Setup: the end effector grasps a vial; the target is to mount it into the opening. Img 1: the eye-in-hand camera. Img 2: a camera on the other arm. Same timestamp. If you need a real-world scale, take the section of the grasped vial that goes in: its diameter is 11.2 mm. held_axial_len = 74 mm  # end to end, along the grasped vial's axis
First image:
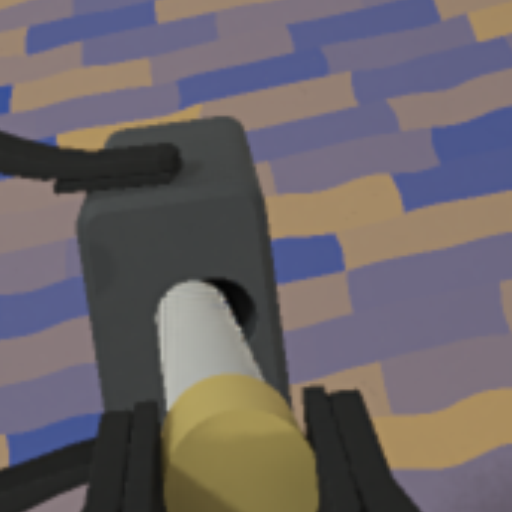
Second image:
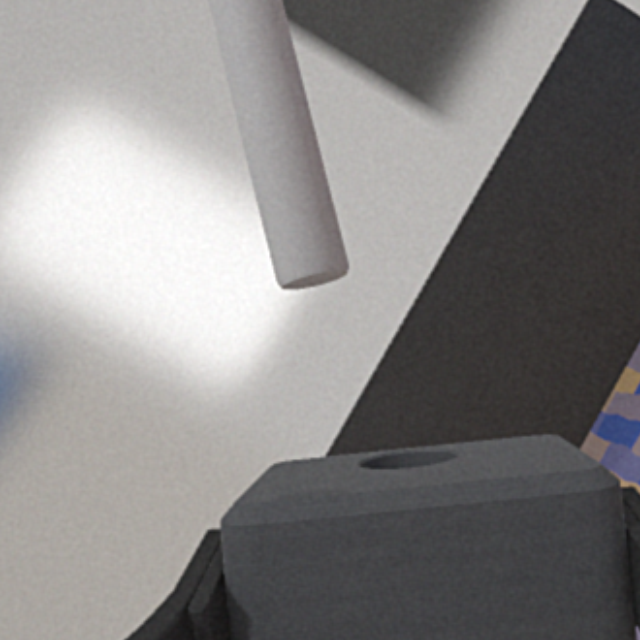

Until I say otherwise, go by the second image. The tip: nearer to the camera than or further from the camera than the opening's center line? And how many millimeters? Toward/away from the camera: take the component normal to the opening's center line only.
nearer, 2.1 mm
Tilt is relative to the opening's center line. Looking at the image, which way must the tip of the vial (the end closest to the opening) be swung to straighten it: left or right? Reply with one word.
left
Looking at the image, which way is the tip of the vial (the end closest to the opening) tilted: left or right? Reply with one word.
right
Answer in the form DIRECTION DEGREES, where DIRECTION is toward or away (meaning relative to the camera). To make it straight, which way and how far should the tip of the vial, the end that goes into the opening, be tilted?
away 5
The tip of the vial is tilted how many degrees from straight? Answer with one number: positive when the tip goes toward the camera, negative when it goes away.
+5°
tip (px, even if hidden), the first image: (193, 316)
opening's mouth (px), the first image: (215, 318)
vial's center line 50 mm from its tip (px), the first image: (219, 408)
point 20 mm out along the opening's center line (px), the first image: (219, 362)
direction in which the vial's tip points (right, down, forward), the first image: [-0.06, 0.03, 1.00]
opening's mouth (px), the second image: (408, 458)
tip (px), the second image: (314, 280)
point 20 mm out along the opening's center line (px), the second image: (395, 328)
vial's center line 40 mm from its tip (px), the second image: (253, 34)
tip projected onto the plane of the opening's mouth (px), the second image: (332, 469)
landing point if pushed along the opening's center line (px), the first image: (192, 260)
